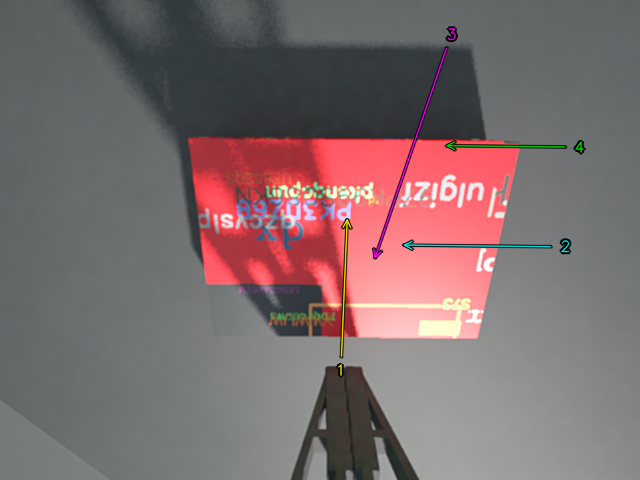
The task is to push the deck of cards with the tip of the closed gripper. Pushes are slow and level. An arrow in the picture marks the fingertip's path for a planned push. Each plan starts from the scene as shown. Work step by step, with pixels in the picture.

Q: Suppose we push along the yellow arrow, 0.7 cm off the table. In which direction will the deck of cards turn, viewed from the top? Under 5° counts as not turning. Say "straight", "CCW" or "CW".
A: Center of mass: [347, 239]
Path: [341, 356] to [347, 219]
The line of the push goes through the center of mass.
That leaves almost no lever to turn it.
Answer: straight

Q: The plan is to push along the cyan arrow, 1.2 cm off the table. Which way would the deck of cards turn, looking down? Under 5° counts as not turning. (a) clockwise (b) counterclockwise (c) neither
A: Center of mass: [347, 239]
Path: [551, 246] to [404, 245]
Looking along the push, its line passes 0.1 cm left of the center of mass.
That leaves almost no lever to turn it.
Answer: c
